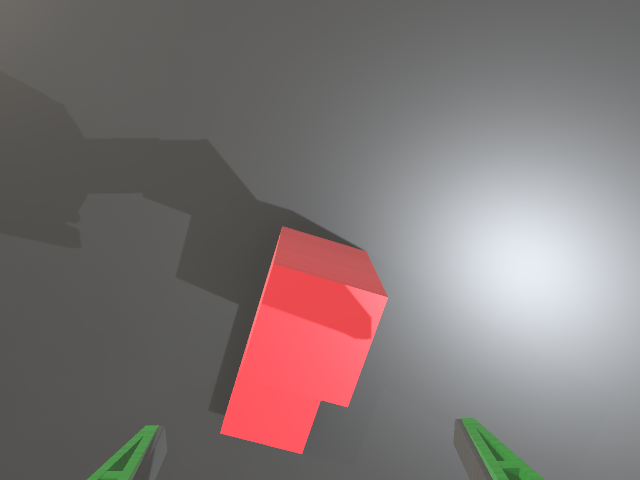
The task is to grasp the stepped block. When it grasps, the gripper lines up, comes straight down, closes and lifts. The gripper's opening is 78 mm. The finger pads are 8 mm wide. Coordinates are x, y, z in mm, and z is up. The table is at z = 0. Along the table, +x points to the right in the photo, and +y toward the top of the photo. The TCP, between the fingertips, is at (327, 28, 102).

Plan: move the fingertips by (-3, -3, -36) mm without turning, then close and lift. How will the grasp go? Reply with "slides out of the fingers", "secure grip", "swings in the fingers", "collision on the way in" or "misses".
misses

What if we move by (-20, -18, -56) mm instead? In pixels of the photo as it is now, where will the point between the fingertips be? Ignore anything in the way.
(259, 386)

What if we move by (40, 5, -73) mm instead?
(405, 313)
